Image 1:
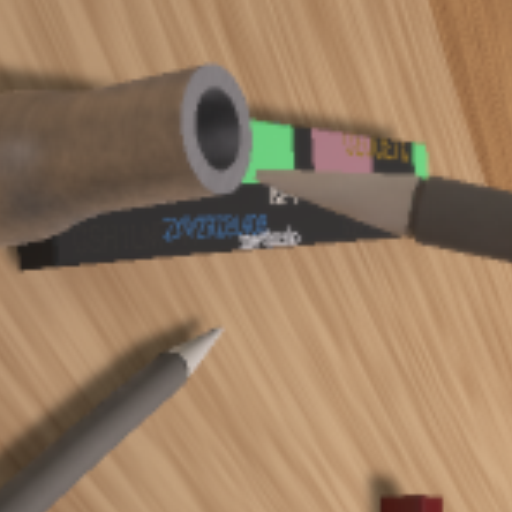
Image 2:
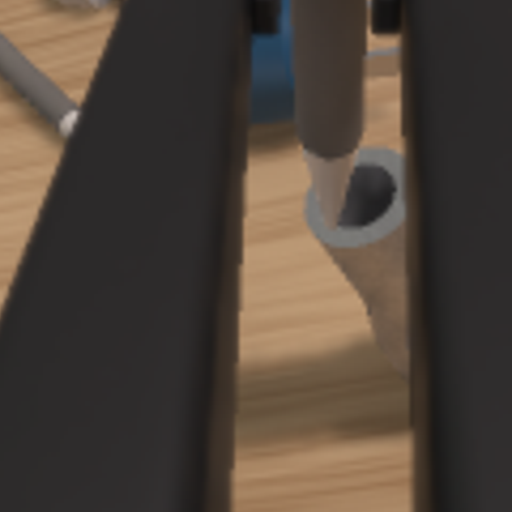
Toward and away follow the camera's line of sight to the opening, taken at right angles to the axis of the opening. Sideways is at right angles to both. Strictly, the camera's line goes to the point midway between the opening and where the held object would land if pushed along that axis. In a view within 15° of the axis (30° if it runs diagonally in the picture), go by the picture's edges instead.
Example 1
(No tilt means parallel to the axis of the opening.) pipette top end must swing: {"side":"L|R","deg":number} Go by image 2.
{"side":"L","deg":18}
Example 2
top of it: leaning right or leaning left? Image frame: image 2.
right
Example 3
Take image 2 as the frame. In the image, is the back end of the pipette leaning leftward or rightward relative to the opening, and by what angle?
Rightward, 18°
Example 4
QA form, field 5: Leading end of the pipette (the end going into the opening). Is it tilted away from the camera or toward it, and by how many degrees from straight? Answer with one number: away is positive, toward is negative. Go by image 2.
11°
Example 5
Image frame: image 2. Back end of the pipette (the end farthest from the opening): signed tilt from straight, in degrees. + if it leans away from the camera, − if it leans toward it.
-11°
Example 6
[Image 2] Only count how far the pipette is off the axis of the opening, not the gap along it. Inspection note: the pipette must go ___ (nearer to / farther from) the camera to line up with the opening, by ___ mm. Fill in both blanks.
Farther from, 10.1 mm
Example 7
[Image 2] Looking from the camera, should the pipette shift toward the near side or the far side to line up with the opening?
Far side
